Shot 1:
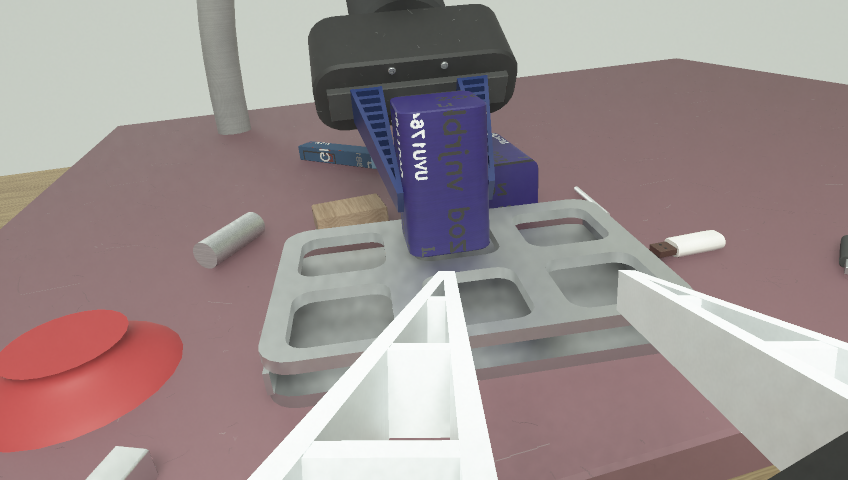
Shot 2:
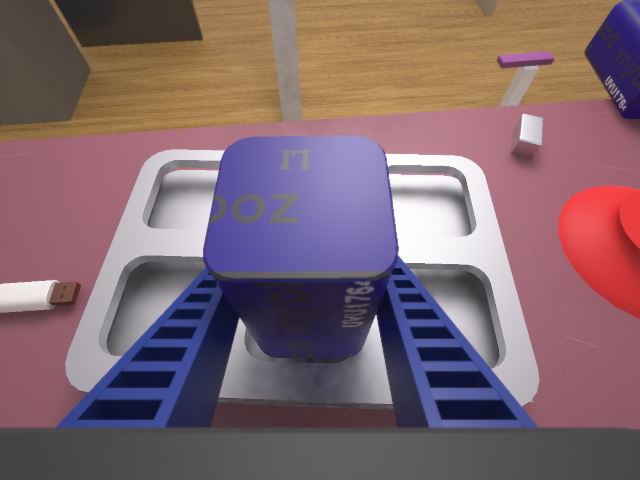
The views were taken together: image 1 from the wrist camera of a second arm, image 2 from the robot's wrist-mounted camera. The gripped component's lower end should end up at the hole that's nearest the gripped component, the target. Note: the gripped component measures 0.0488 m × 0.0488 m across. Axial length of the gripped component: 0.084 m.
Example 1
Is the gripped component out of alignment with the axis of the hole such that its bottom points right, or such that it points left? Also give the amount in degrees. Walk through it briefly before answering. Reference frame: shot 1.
Bottom at (444, 237)
50 mm back along its center line: (439, 159)
If it were straight, that would be at (439, 159)
The difference has a component of 0.6 px right
At about 1.73 px/mm, that's 0.6 / 1.73 = 0.3 mm
Its top leans asin(0.3 / 50) = 0° that way
=> 0 deg

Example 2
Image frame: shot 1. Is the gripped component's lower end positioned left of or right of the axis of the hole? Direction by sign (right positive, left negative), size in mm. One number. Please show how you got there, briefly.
Bottom at (444, 237), hole at (452, 239)
Gap along the axis ≈ 2.2 mm
Pushed straight in, it lands at (444, 240)
Its miss has a component of 7.8 px left
Scale that way ≈ 1.61 px/mm
Offset = 7.8 / 1.61 = 4.8 mm
=> -4.8

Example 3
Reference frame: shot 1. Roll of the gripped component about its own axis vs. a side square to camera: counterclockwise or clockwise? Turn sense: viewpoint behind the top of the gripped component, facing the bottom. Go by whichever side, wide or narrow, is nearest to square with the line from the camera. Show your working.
Across its bottom, its midline runs from (406, 242) to (481, 232)
Square to the camera, that would run from (406, 239) to (482, 234)
So it's rolled about 10° counterclockwise
=> Counterclockwise

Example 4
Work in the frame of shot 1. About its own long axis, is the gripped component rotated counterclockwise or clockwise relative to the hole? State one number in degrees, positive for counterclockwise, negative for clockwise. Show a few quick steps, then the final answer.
Across its bottom, its midline runs from (406, 242) to (481, 232)
Matched to the hole, that would run from (406, 241) to (481, 232)
So it's rolled about 2° counterclockwise
=> 2
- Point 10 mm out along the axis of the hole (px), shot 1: (451, 224)
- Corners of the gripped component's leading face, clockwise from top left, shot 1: (402, 227), (472, 217), (491, 248), (412, 259)
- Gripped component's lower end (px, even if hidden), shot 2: (312, 305)
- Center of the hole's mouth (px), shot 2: (302, 307)
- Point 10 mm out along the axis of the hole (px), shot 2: (300, 299)
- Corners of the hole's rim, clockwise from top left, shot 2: (256, 258), (354, 261), (356, 364), (241, 360)
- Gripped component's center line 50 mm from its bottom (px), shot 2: (307, 256)
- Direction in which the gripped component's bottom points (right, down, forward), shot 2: [0.01, 0.51, 0.86]
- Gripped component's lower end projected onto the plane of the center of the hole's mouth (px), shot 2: (312, 307)
